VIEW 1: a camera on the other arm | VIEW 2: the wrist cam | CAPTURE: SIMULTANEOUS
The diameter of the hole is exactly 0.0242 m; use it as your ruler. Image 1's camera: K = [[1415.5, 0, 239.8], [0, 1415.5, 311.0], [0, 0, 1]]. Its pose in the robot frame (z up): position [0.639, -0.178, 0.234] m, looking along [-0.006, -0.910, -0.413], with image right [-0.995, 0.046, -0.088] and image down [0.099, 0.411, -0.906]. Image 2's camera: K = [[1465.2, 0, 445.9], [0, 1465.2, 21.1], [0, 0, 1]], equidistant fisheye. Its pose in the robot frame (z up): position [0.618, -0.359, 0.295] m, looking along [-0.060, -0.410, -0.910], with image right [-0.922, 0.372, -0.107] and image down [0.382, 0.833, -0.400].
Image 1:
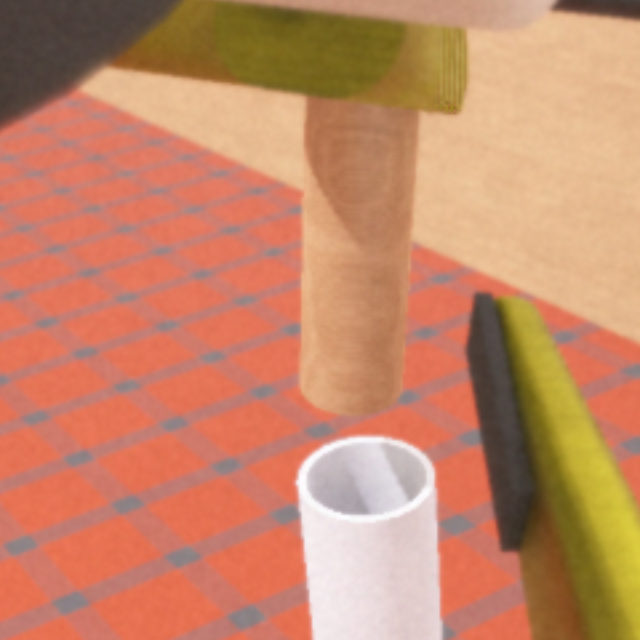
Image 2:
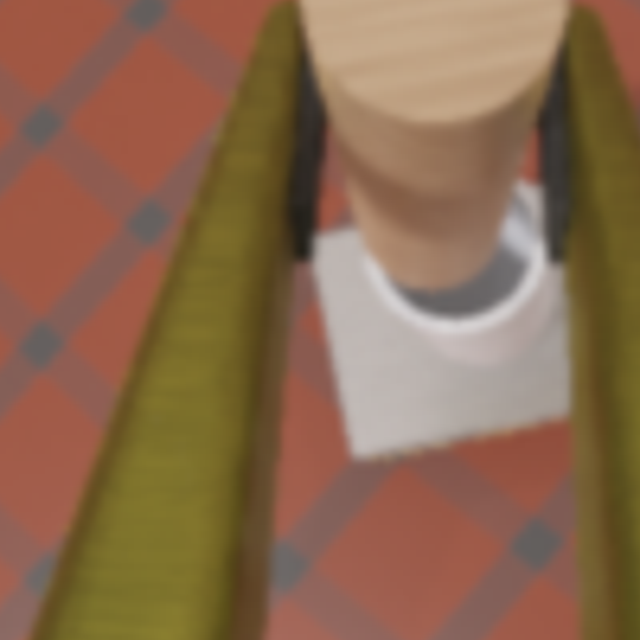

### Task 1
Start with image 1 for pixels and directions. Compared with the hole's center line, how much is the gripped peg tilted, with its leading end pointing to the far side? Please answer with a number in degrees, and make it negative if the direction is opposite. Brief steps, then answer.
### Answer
Leading end at (351, 385)
50 mm back along its center line: (360, 148)
If it were straight, that would be at (333, 146)
The difference has a component of 3.1 px to the near side
At about 2.4 px/mm, that's 3.1 / 2.4 = 1.3 mm
Its back end leans asin(1.3 / 50) = 1° that way, so its leading end points to the far side
Answer: 1
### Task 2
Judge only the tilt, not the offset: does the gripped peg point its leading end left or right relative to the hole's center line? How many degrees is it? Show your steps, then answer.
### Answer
Leading end at (351, 385)
50 mm back along its center line: (360, 148)
If it were straight, that would be at (333, 146)
The difference has a component of 27.4 px right
At about 5.8 px/mm, that's 27.4 / 5.8 = 4.7 mm
Its back end leans asin(4.7 / 50) = 5° that way, so its leading end points left
Answer: 5° left
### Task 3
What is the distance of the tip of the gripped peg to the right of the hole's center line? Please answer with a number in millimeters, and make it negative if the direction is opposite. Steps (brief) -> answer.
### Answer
Leading end at (351, 385), hole at (365, 477)
Gap along the axis ≈ 22.2 mm
Pushed straight in, it lands at (357, 477)
Its miss has a component of 7.9 px left
Scale that way ≈ 5.03 px/mm
Offset = 7.9 / 5.03 = 1.6 mm
Answer: -1.6
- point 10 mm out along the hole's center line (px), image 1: (363, 436)
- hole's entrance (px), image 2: (455, 241)
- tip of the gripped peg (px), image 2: (430, 217)
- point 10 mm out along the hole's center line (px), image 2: (449, 230)
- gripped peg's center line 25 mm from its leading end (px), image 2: (431, 180)
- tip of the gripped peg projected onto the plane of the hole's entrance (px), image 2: (444, 243)
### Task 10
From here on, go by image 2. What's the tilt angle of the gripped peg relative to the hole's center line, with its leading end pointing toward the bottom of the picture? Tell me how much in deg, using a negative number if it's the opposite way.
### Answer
0
